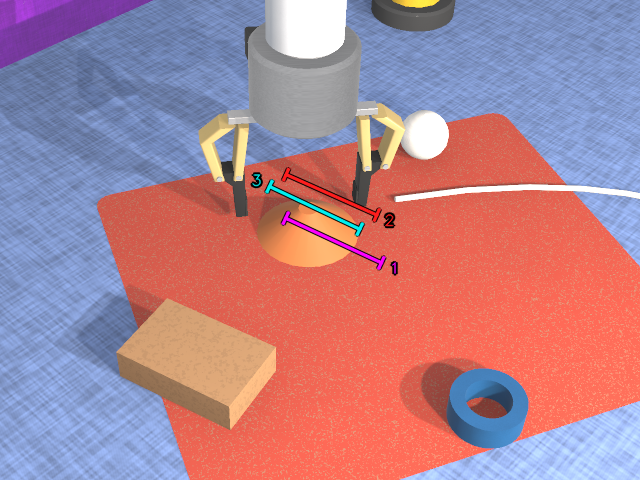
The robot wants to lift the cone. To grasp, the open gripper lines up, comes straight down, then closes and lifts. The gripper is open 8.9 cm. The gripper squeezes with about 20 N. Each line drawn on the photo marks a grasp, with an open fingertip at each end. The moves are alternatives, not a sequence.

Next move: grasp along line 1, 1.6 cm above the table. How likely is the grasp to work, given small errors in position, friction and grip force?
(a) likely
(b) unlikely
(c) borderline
b

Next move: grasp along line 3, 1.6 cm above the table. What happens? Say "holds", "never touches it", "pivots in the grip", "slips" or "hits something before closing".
slips
